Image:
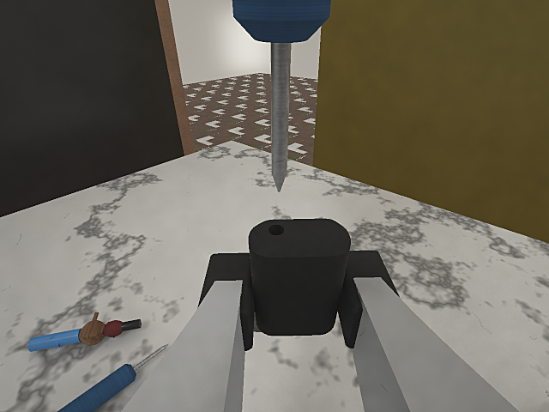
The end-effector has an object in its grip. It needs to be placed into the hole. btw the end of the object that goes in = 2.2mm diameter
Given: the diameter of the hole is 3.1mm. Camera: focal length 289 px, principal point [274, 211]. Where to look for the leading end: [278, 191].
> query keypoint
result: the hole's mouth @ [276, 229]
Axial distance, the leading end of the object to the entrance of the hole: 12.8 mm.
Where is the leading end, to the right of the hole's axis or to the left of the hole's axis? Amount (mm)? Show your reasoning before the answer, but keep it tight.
Leading end at [278, 191], hole at [276, 229]
Gap along the axis ≈ 12.8 mm
Pushed straight in, it lands at [279, 252]
Its miss has a component of 2.9 px to the right
Scale that way ≈ 5.4 px/mm
Offset = 2.9 / 5.4 = 0.5 mm
Final answer: 0.5 mm right

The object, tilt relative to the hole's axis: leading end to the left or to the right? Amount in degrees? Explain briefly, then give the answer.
Leading end at [278, 191]
20 mm back along its center line: [281, 36]
If it were straight, that would be at [278, 36]
The difference has a component of 3.0 px to the right
At about 9.29 px/mm, that's 3.0 / 9.29 = 0.3 mm
Its back end leans asin(0.3 / 20) = 1° that way, so its leading end points to the left
Final answer: 1° left

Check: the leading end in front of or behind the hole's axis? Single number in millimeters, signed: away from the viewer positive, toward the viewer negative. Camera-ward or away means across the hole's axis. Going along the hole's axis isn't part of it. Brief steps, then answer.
Leading end at [278, 191], hole at [276, 229]
Gap along the axis ≈ 12.8 mm
Pushed straight in, it lands at [279, 252]
Its miss has a component of 22.3 px toward the viewer
Scale that way ≈ 3.71 px/mm
Offset = 22.3 / 3.71 = 6.0 mm
Final answer: -6.0
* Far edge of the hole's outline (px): [276, 224]
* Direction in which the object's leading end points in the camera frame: [0.00, 0.79, 0.62]
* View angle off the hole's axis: 49°
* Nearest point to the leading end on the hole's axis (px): [275, 171]
